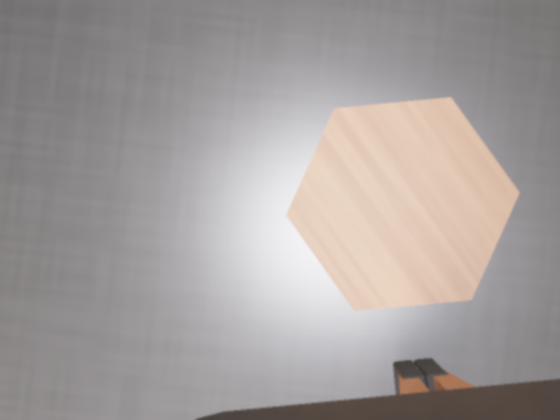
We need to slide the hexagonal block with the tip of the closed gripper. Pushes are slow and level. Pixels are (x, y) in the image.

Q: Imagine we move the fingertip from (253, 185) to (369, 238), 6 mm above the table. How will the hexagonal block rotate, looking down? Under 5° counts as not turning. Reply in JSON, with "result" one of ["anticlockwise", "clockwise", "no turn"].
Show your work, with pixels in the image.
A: In the image, it goes mostly right.
The center of mass is at (399, 204).
The push's line passes below the center of mass.
Pushing right, below the center of mass, turns it counterclockwise.
Answer: {"result": "anticlockwise"}
